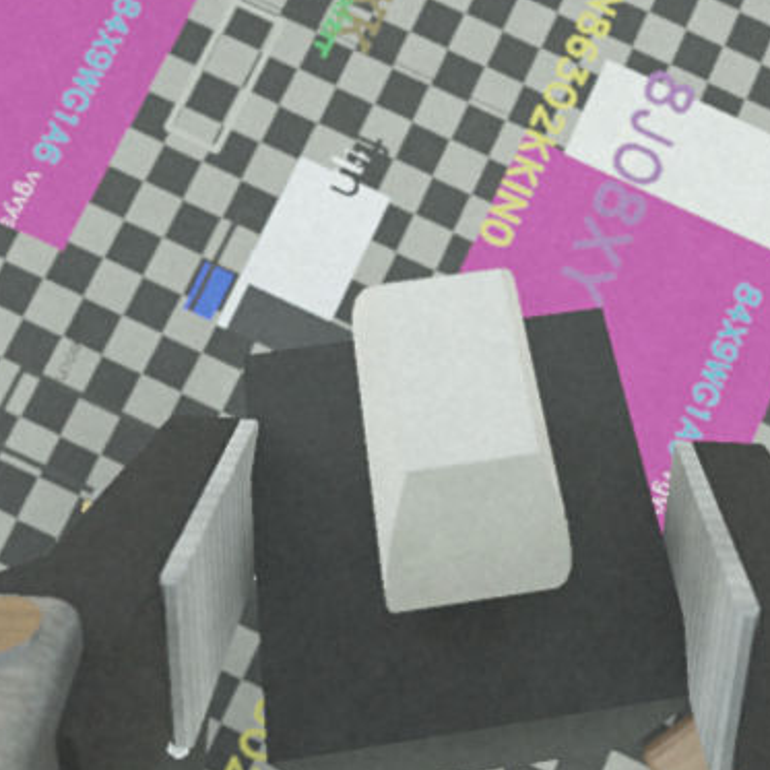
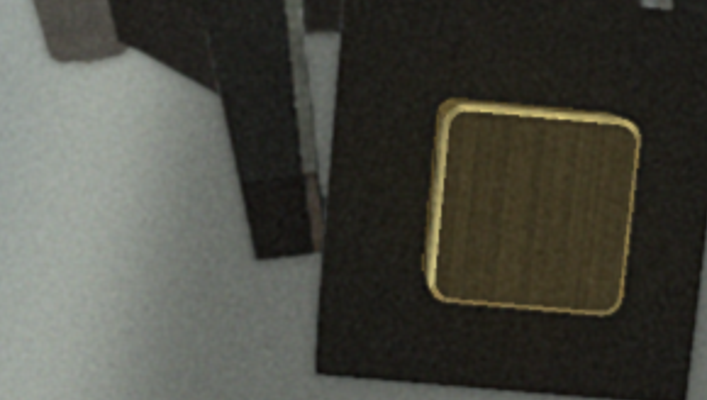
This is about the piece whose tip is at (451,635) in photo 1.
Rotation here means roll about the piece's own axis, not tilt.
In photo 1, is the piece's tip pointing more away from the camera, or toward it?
away

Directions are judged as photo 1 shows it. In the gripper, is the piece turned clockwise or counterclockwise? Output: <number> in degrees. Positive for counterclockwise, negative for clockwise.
+12

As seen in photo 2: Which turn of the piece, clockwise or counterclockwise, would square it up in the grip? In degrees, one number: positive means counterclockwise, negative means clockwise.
+12
